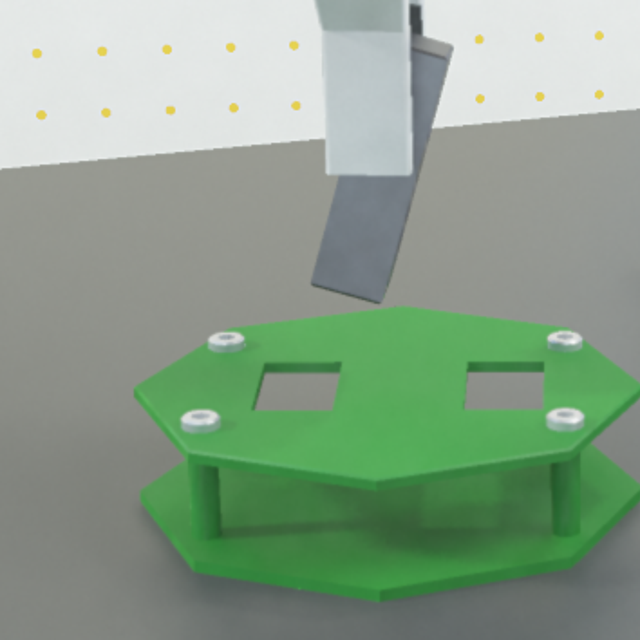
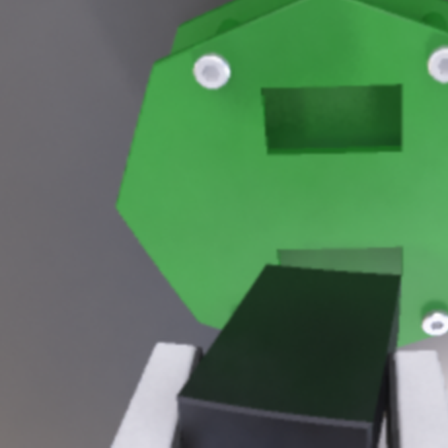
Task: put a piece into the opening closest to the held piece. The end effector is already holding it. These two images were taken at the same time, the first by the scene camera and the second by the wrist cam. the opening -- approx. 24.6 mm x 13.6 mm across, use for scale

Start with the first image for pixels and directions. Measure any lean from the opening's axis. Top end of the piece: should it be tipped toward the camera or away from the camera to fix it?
toward

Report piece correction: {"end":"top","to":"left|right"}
{"end":"top","to":"left"}

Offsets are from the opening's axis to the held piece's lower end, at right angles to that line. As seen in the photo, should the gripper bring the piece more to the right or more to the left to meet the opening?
It should bring it more to the left.

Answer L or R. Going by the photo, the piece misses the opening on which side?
R

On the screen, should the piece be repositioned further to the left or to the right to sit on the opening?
It should be repositioned further to the left.
